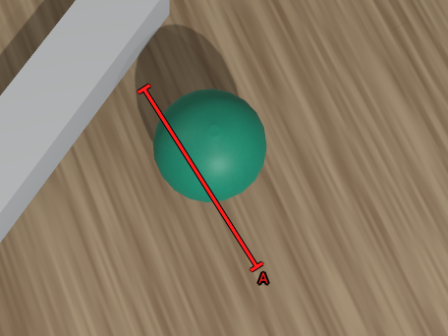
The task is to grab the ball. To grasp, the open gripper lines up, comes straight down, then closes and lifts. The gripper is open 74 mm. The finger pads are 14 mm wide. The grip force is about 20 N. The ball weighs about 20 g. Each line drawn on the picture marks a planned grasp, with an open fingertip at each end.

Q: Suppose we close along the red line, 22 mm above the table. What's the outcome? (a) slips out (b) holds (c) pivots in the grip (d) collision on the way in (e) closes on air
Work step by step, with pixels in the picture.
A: Open fingertips: (144, 88) and (256, 266)
Way in: clear.
The fingers overlap it by 18 mm from their tips.
Width at the pads: 38 mm
Once gripped, the pads press on it about 15° from head-on.
Weight: about 20 g
Center of mass: (209, 145), 9 mm horizontally from the middle of where it's gripped
The pads can hold that.
Answer: b
